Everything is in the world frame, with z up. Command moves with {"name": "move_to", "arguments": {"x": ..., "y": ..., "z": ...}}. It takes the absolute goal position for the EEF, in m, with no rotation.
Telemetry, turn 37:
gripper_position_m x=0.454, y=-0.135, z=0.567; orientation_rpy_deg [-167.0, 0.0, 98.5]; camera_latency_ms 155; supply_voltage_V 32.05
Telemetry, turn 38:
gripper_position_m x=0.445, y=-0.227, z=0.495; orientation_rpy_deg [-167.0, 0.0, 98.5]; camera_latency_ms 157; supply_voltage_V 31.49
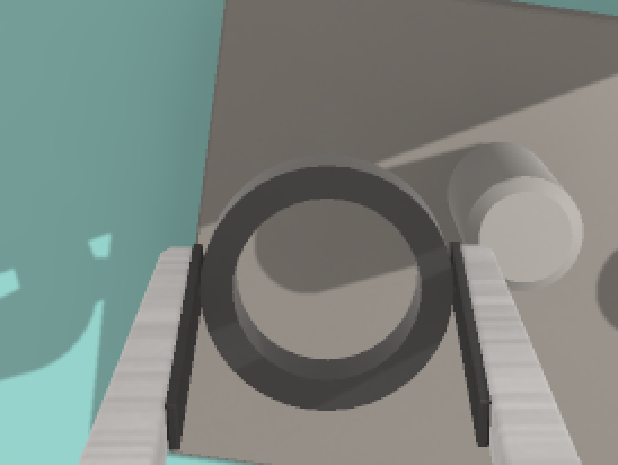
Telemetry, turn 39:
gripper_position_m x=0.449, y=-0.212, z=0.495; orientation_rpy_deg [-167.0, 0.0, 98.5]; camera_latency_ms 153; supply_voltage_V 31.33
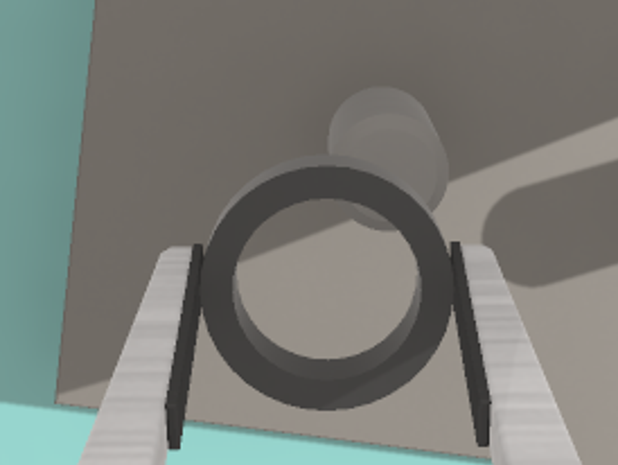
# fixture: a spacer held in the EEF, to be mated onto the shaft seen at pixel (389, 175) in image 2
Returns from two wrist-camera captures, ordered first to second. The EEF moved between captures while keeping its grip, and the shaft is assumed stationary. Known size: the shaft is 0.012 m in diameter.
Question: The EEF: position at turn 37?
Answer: x=0.454, y=-0.135, z=0.567
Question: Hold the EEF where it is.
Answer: {"name": "move_to", "arguments": {"x": 0.449, "y": -0.212, "z": 0.495}}
